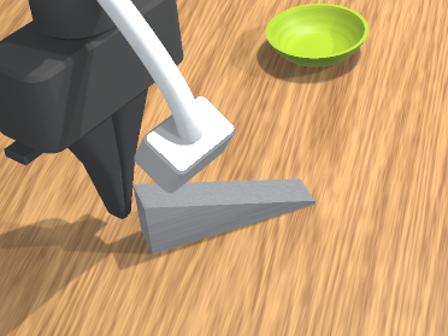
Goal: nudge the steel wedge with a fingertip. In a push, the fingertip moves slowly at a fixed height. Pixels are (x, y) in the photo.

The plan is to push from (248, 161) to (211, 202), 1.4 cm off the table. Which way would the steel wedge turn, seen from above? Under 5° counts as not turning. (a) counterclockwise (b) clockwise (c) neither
b
